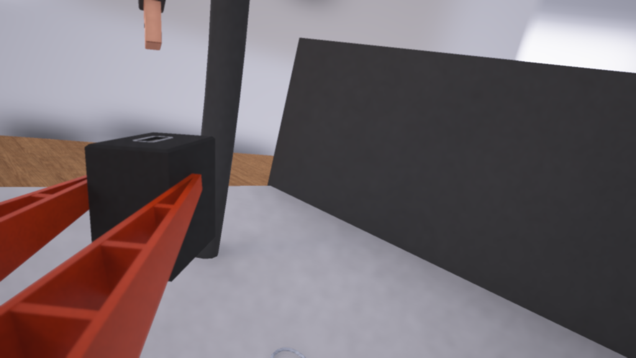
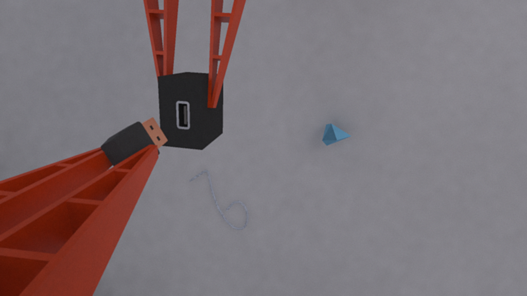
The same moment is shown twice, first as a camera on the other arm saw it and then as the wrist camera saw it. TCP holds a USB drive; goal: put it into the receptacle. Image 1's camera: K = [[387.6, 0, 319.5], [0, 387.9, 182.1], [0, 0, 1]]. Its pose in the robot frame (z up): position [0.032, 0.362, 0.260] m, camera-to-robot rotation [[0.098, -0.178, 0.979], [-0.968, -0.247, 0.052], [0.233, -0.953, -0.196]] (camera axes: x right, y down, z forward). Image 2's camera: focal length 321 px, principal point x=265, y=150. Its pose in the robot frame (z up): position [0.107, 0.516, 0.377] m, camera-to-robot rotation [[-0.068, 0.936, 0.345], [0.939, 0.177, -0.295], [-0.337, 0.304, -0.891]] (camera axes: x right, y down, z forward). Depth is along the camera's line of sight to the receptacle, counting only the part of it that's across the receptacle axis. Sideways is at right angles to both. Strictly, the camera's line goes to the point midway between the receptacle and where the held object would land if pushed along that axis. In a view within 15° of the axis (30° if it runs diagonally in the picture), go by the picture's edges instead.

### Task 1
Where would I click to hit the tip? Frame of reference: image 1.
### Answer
x=153, y=46
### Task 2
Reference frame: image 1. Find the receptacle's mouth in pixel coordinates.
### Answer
x=153, y=139
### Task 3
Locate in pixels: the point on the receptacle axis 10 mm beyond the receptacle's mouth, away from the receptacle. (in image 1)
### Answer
x=152, y=107
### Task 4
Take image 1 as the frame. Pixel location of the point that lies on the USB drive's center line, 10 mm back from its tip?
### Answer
x=152, y=12
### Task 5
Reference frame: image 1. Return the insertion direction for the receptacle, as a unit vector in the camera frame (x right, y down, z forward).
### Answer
[-0.06, 0.97, 0.22]
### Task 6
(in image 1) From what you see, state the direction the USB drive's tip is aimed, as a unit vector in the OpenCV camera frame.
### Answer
[-0.02, 0.99, 0.13]
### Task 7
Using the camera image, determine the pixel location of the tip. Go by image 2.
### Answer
x=156, y=130
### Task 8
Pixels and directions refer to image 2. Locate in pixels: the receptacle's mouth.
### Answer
x=183, y=115
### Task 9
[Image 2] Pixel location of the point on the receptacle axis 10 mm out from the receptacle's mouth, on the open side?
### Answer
x=174, y=119
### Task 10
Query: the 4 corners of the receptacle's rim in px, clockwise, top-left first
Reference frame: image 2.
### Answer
x=178, y=103, x=187, y=103, x=187, y=127, x=178, y=126
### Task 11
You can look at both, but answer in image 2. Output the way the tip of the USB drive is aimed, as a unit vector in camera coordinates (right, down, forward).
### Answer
[0.13, -0.38, 0.91]
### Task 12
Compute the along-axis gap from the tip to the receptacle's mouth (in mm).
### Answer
28.3 mm
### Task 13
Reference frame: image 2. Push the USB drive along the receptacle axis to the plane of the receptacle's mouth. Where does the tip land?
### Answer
x=183, y=118
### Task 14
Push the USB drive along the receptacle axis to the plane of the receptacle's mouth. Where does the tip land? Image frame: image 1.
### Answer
x=156, y=138
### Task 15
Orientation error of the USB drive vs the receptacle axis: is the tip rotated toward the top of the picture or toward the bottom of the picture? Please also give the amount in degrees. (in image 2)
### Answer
Up, 6 degrees
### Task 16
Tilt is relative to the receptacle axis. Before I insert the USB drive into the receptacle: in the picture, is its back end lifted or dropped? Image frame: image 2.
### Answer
Dropped
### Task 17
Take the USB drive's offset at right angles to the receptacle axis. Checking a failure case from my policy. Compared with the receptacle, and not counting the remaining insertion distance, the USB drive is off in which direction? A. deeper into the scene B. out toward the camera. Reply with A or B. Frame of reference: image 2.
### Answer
A
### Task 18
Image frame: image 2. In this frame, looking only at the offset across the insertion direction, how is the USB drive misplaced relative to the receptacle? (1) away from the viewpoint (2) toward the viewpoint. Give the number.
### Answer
1
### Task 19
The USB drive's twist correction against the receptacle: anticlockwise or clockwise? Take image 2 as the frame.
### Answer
The twist correction is clockwise.
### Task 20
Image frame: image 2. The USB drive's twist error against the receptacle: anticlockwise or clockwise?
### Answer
The twist error is anticlockwise.
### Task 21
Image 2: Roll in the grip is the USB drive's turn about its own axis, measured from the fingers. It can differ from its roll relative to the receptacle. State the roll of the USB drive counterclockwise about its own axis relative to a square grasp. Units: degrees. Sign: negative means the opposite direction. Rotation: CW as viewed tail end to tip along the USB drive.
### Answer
29
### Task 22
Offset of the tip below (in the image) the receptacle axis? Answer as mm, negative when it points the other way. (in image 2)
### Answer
1.3
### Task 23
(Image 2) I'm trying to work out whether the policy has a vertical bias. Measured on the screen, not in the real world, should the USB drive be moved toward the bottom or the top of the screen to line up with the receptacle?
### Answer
Top
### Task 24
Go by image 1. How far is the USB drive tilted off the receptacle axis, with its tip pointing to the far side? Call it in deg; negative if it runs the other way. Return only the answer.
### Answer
-6
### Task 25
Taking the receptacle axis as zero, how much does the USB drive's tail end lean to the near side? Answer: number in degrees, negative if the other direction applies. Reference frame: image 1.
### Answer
-6
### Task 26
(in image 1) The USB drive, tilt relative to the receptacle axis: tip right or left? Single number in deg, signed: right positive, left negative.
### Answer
0
